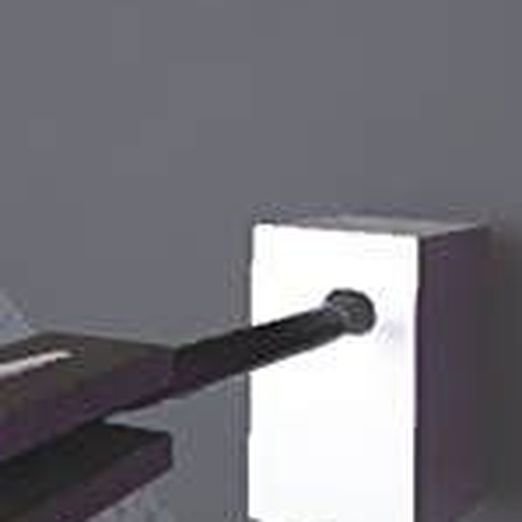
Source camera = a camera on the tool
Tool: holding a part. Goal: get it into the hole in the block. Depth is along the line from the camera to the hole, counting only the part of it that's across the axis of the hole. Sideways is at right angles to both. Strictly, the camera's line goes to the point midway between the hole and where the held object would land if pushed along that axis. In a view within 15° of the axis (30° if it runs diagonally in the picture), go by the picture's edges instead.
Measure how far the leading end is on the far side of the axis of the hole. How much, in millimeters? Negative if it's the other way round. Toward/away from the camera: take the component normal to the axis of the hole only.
-2.7

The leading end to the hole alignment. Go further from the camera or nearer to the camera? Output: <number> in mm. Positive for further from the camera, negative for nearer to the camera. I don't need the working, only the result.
2.7

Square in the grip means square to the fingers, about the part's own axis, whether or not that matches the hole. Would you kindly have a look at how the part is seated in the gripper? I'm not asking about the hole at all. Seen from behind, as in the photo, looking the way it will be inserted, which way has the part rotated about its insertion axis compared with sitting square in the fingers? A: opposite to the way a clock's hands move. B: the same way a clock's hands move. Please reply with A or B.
A

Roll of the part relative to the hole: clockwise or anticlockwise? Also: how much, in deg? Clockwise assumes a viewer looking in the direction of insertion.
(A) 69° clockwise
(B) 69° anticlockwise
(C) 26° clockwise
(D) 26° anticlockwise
D

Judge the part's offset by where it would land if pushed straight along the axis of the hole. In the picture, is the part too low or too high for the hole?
It's too low in the picture.

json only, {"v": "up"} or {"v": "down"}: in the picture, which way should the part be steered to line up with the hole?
{"v": "up"}

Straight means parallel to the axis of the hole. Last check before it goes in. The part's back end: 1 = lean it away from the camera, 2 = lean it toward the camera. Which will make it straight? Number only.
2

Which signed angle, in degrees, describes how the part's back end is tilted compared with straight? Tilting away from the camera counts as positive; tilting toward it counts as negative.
+11°

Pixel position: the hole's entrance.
(348, 311)

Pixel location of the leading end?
(335, 322)

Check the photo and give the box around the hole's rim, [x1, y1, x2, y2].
[320, 286, 377, 337]

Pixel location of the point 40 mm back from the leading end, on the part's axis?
(194, 367)

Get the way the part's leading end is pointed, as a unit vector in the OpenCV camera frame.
[0.68, -0.04, 0.74]

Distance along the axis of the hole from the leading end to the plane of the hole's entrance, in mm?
11.7 mm

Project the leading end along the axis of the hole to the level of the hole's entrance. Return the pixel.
(360, 314)
